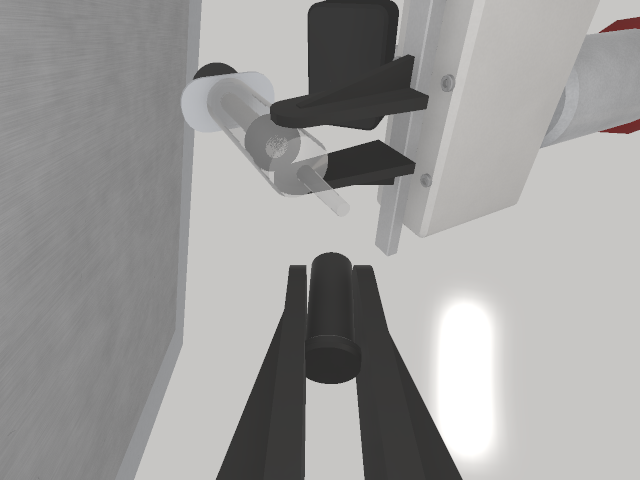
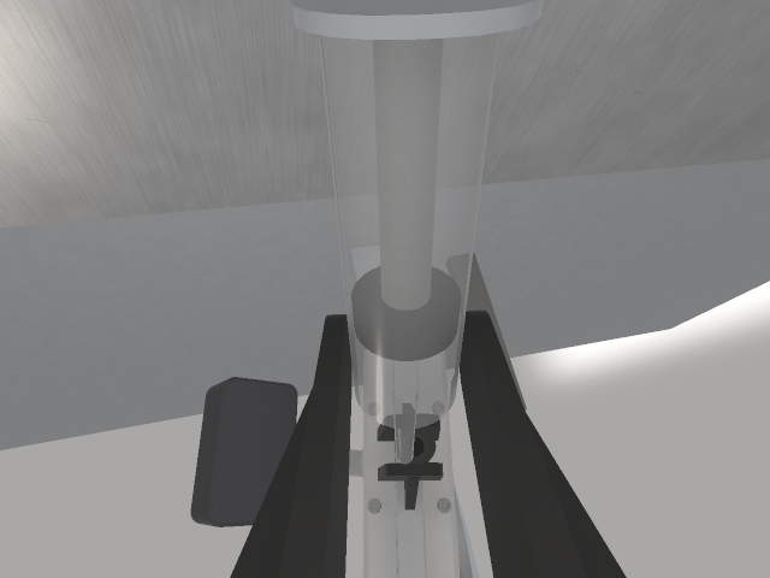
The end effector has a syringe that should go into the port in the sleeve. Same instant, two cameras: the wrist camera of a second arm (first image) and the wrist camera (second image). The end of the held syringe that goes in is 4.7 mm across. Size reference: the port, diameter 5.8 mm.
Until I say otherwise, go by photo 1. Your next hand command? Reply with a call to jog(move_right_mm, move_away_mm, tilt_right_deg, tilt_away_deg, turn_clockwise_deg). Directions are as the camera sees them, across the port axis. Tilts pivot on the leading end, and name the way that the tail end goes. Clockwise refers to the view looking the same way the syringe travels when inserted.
jog(-2.6, 4.0, 31, 1, 0)
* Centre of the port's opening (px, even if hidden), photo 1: (331, 267)
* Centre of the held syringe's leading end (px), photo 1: (343, 210)
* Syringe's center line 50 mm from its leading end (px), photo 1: (264, 135)
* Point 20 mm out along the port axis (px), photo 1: (333, 215)
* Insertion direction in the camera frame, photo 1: [-0.06, 0.63, -0.78]
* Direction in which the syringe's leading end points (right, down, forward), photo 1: [0.47, 0.56, -0.69]
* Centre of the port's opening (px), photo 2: (418, 445)
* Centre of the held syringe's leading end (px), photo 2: (404, 456)
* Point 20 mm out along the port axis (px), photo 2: (423, 443)
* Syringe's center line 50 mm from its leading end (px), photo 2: (405, 274)
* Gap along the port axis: 16.4 mm
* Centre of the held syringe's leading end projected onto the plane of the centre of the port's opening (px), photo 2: (402, 455)
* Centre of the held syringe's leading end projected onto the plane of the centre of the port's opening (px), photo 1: (344, 253)
